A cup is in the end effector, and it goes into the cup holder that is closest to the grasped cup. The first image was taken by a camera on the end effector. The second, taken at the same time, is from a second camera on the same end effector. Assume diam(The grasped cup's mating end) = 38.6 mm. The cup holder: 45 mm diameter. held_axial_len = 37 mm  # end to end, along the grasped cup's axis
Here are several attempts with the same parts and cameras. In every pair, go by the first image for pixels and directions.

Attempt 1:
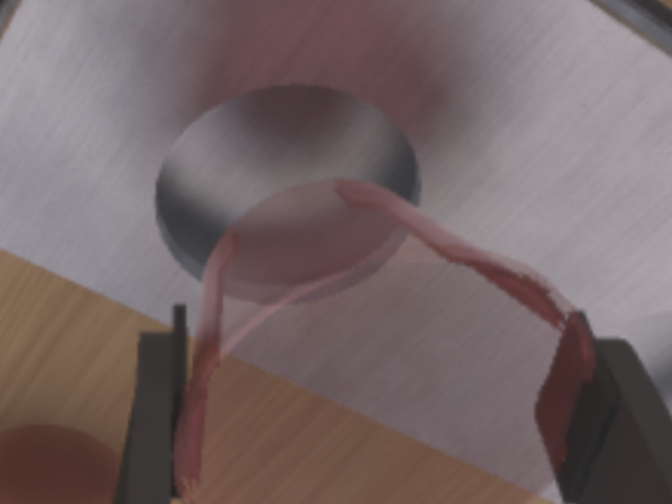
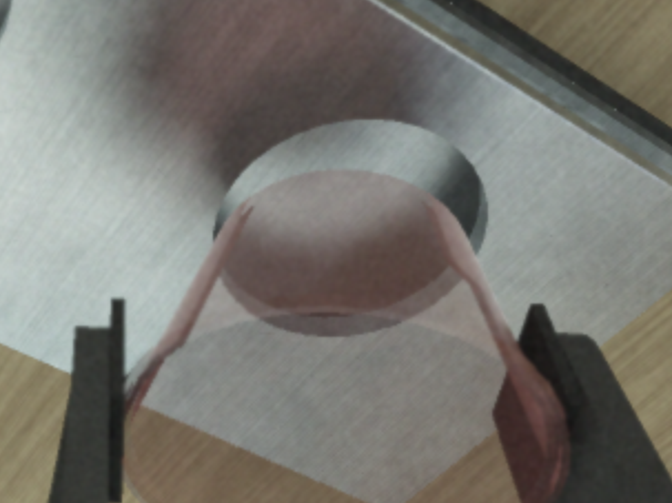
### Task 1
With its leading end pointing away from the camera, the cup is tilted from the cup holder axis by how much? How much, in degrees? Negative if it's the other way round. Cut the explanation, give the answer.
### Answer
3

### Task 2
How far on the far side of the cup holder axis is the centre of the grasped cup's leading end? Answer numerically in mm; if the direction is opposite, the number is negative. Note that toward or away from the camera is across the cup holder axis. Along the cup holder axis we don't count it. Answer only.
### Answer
6.0
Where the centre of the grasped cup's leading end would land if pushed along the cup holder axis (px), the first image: [309, 229]
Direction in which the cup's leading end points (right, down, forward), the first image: [-0.14, -0.61, 0.78]
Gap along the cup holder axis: 15.0 mm

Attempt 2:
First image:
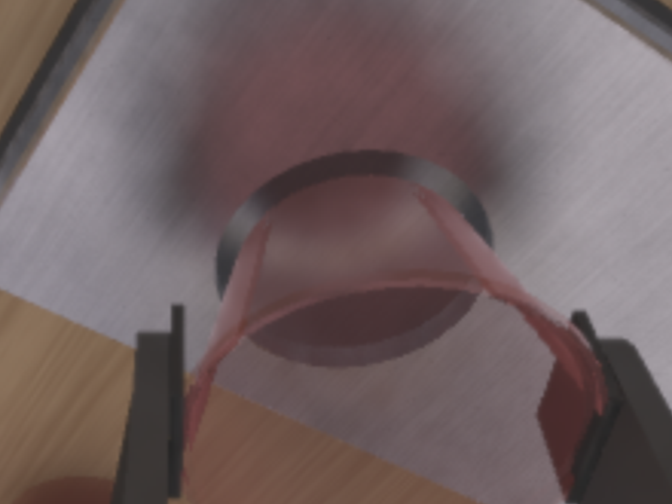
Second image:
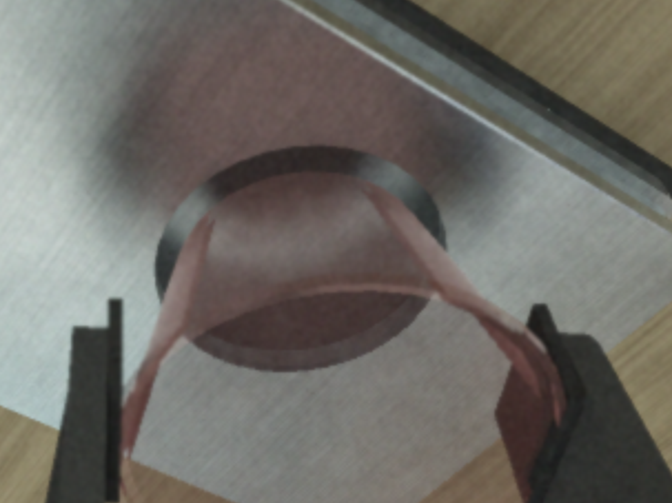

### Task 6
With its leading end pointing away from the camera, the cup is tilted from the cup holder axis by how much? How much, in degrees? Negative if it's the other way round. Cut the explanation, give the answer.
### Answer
0

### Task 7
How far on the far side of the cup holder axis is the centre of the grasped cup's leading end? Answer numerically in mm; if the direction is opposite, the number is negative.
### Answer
0.0
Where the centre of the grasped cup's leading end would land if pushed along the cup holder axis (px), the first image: [352, 268]
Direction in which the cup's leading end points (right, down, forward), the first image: [0.02, -0.69, 0.73]
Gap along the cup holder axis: 1.8 mm

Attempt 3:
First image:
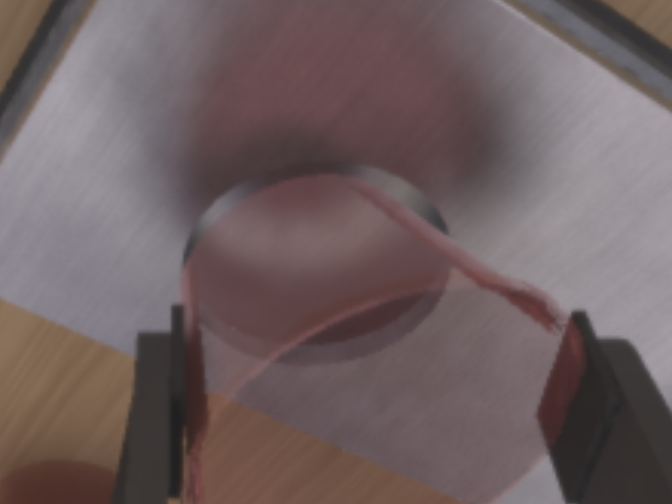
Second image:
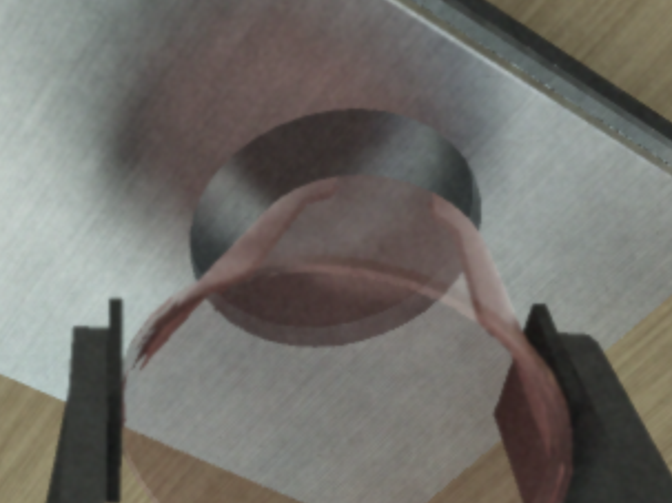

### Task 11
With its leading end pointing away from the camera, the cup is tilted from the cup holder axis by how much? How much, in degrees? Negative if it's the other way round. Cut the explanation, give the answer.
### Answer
-3

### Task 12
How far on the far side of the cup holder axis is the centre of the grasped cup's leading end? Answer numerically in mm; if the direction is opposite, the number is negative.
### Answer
-5.1
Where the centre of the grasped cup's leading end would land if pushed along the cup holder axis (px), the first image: [292, 251]
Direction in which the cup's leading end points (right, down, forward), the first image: [-0.26, -0.69, 0.68]
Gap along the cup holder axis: 5.8 mm
